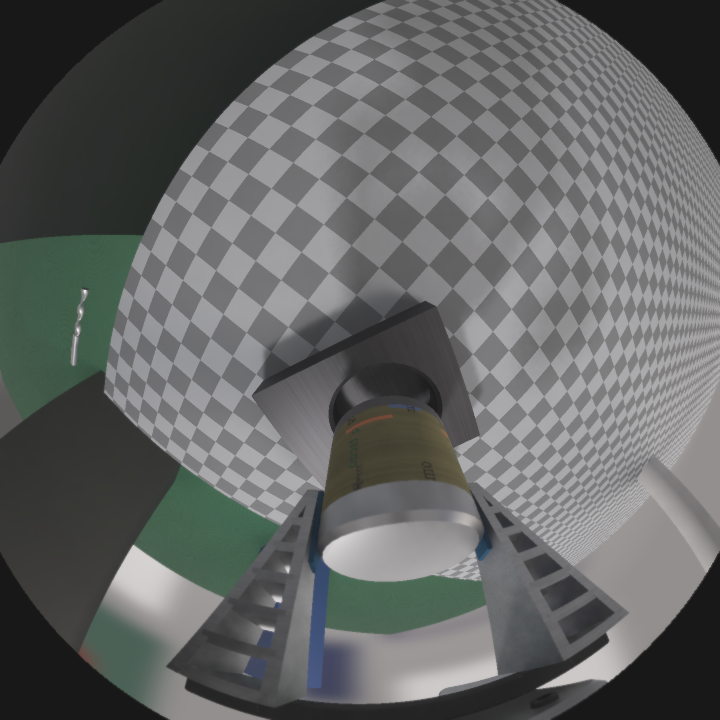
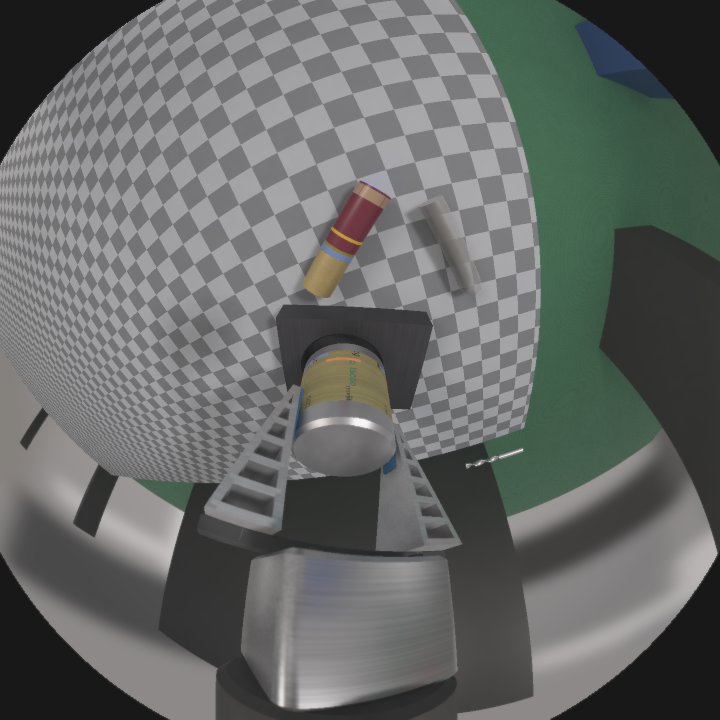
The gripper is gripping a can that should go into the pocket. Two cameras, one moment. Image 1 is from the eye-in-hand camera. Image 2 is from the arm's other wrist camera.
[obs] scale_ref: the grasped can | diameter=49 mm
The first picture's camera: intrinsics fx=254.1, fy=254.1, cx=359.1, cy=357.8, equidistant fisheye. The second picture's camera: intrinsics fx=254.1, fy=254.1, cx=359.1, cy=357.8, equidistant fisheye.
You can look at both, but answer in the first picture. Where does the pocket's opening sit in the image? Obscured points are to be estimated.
(386, 416)
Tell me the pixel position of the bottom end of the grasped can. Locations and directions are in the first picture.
(388, 440)
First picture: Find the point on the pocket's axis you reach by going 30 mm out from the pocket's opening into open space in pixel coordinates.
(393, 460)
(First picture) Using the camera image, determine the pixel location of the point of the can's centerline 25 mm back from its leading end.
(394, 483)
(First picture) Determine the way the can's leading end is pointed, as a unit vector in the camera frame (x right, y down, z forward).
[0.01, -0.37, 0.93]
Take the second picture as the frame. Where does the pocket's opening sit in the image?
(341, 368)
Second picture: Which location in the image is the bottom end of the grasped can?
(344, 375)
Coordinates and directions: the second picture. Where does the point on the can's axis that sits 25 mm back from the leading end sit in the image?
(343, 405)
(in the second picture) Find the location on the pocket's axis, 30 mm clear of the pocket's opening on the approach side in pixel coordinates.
(339, 402)
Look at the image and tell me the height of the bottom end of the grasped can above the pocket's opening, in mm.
11.5
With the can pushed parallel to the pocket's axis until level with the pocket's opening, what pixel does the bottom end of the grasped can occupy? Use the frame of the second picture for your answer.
(345, 363)
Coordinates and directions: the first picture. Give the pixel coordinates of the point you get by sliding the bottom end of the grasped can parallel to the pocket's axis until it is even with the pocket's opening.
(386, 425)
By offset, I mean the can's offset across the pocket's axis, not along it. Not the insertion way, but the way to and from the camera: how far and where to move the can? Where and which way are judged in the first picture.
5.2 mm closer to the camera
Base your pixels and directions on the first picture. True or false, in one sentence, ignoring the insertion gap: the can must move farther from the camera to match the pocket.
False, it must not move farther from the camera.
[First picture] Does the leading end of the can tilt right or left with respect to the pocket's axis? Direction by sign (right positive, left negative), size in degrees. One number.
1
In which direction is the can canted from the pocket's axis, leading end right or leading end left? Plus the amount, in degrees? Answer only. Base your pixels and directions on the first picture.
1° right
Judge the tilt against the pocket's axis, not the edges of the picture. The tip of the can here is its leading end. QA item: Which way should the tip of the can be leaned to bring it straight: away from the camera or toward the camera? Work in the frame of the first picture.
The tip should be leaned 2° away from the camera.
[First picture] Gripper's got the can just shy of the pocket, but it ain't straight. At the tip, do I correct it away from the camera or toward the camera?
Away
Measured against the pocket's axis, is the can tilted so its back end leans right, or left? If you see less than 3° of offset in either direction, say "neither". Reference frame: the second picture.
neither
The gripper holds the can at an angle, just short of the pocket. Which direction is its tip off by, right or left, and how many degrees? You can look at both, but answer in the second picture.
Left, 2 degrees
